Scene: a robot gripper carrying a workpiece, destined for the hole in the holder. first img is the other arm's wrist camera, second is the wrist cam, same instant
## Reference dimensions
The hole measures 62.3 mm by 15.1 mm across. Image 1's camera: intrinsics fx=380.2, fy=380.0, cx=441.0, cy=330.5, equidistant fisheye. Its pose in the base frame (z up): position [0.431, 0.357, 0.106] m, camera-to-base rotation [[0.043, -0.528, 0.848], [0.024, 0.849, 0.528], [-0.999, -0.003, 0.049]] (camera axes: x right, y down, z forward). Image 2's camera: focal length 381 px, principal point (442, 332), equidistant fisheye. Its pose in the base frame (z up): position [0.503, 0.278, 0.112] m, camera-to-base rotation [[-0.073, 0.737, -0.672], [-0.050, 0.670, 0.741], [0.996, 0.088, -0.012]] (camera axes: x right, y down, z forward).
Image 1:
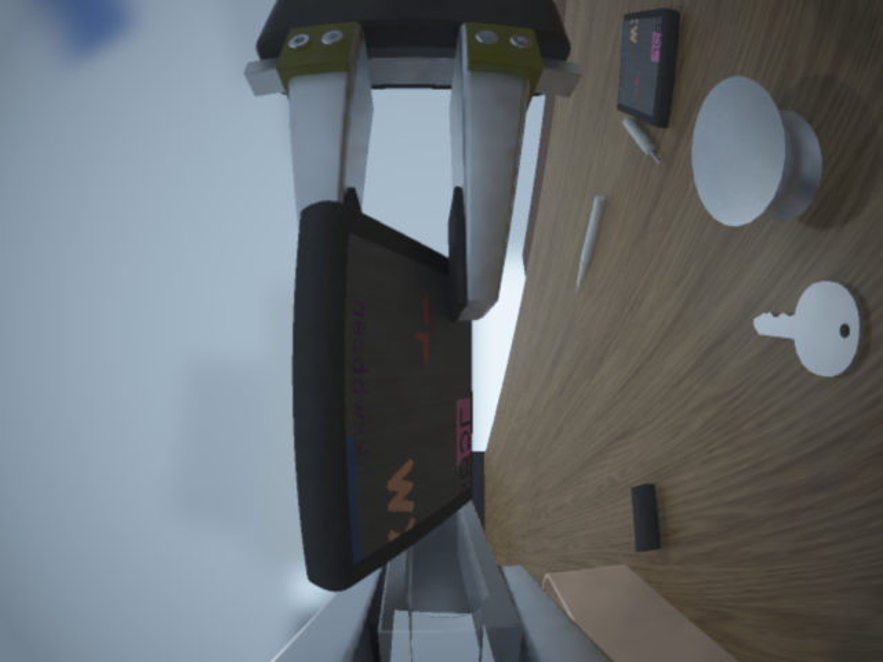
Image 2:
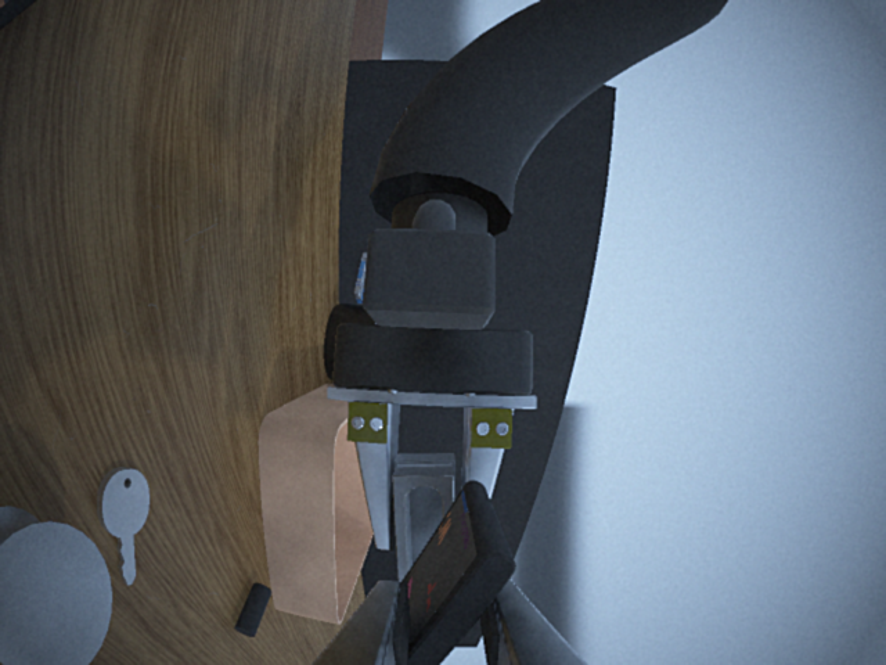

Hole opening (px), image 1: (439, 542)
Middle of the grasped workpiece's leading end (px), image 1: (407, 534)
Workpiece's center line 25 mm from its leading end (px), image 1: (405, 425)
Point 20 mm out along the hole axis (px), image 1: (439, 469)
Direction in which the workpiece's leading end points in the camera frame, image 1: [0.00, 1.00, -0.08]
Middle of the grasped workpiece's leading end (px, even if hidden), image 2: (442, 538)
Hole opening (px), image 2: (425, 553)
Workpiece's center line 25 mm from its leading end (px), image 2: (443, 568)
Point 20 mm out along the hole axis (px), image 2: (423, 576)
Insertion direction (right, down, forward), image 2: [-0.01, 0.10, 1.00]
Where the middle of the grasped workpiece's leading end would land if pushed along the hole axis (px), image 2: (442, 530)
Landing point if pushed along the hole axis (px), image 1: (408, 564)
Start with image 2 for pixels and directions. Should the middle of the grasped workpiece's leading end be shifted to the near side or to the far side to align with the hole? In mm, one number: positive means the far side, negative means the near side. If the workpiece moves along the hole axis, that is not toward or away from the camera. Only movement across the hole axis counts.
11.7
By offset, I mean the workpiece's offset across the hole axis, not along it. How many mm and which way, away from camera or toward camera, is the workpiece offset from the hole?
11.7 mm toward the camera.
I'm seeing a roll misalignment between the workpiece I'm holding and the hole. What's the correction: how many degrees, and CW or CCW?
31° CCW
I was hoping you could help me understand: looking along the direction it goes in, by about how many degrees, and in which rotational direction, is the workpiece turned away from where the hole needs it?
31° clockwise
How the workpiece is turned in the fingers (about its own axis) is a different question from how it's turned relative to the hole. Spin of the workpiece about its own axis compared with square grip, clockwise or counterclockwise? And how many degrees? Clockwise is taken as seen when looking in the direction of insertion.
Clockwise, 31 degrees
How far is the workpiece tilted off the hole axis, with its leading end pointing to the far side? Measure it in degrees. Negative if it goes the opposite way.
0
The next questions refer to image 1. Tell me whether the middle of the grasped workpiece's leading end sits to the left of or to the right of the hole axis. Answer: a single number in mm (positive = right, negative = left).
-7.4
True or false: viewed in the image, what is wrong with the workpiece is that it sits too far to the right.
False
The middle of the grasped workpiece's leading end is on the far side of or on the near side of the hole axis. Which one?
Near side
